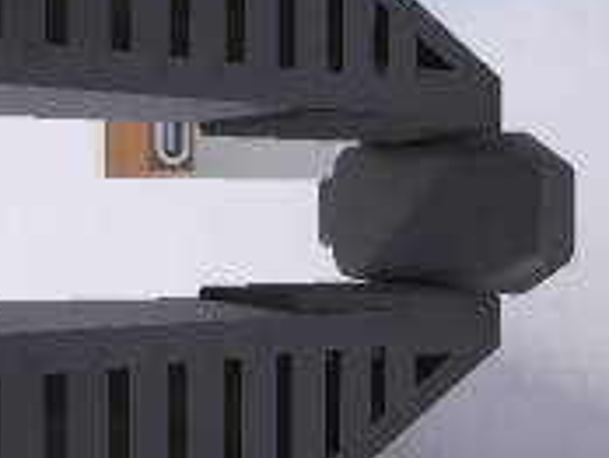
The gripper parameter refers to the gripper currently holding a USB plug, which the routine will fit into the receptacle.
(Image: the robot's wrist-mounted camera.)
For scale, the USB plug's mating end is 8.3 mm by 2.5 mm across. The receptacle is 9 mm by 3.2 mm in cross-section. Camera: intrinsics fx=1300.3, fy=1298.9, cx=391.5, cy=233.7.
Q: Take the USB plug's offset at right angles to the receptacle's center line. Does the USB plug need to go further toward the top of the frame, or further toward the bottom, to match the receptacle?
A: Further toward the top

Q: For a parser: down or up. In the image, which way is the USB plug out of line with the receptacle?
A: down

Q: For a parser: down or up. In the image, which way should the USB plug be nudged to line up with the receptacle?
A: up

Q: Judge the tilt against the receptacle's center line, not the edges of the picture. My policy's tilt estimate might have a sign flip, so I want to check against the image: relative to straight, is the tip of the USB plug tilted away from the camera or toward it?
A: The tip is tilted away from the camera.

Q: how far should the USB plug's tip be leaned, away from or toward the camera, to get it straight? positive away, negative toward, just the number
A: -2°

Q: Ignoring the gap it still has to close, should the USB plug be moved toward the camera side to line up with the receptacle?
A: Yes

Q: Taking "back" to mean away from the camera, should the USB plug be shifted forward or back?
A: forward
